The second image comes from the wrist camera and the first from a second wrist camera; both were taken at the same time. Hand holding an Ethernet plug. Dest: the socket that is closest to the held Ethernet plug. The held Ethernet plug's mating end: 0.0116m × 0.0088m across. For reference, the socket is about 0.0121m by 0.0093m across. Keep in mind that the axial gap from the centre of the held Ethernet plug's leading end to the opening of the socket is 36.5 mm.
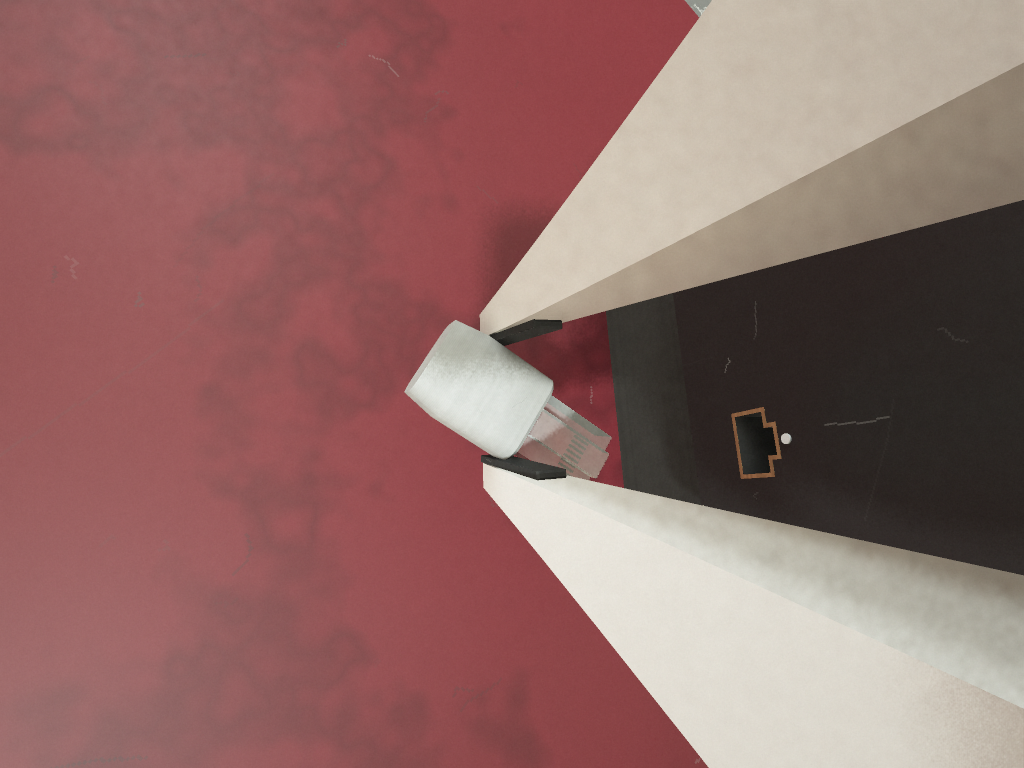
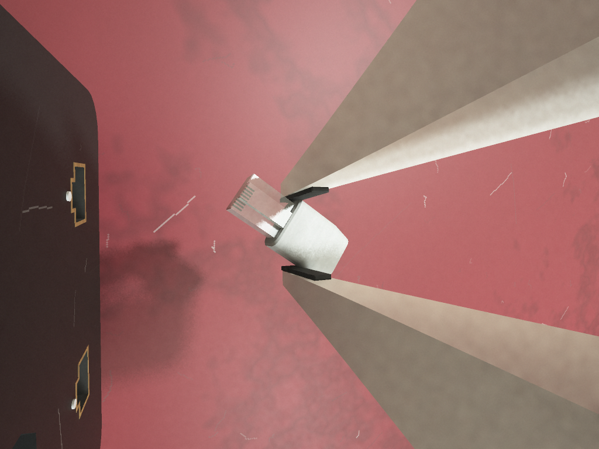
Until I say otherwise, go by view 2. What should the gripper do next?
Tilt the Ethernet plug's rear end 32.6° up in the image, pivoting on its tip. Roll it 10.2° counterclockwise, as seen from its rear end. Shift the Ethernet plug 2.6 mm down in the image and 3.2 mm towards the camera. Then push it straight in.
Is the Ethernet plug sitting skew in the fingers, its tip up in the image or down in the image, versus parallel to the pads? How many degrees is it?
34.1° up
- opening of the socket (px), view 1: (752, 443)
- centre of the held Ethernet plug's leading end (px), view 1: (589, 463)
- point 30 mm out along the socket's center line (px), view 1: (627, 447)
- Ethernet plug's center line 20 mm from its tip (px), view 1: (502, 405)
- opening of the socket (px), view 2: (80, 194)
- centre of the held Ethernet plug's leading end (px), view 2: (239, 191)
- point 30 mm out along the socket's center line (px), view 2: (216, 200)
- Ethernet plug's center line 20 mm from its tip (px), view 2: (294, 230)
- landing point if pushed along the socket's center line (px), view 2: (84, 182)
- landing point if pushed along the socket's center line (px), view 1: (741, 457)
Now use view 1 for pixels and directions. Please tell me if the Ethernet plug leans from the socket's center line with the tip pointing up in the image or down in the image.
down
